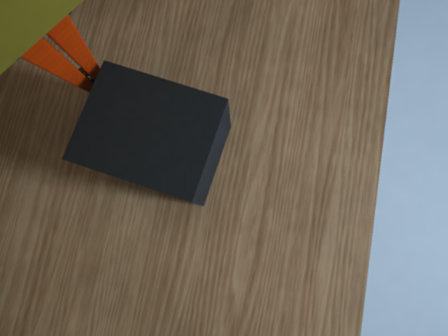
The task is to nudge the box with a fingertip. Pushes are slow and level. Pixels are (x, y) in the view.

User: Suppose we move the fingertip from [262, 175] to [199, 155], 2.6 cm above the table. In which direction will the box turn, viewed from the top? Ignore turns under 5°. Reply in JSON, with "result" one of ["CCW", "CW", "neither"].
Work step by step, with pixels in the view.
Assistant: In the view, it goes mostly left.
The center of mass is at [158, 140].
The push's line passes through the center of mass.
Pushing left, through the center of mass, slides it with almost no turn.
Answer: {"result": "neither"}
